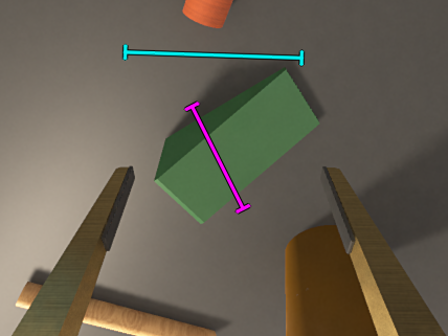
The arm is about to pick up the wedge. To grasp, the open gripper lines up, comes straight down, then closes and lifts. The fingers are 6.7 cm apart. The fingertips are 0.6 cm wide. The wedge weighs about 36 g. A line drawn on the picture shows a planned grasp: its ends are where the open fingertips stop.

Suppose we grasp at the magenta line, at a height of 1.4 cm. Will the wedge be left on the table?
No.
